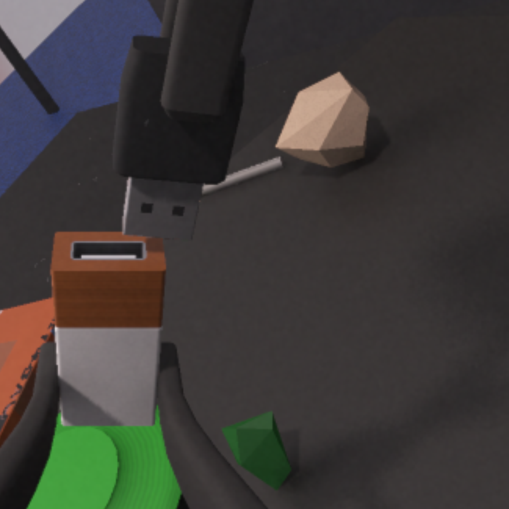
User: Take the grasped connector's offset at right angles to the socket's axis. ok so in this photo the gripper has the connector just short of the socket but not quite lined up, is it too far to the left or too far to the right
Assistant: too far to the right
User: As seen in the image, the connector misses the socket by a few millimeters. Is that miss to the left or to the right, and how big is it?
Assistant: To the right, 8.4 mm
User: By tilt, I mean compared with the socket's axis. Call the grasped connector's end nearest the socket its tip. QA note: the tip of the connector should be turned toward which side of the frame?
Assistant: Right
